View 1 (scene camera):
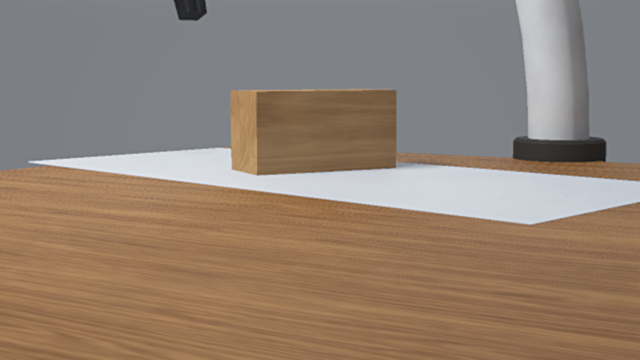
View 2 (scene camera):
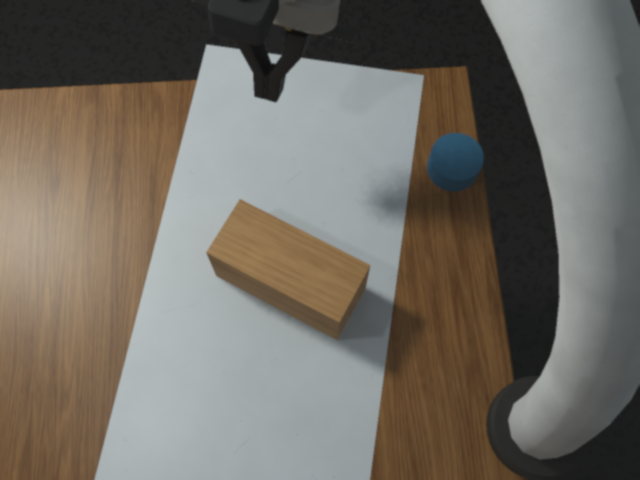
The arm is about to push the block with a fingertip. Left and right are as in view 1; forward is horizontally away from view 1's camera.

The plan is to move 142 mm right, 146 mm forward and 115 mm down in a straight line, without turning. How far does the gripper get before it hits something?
About 219 mm
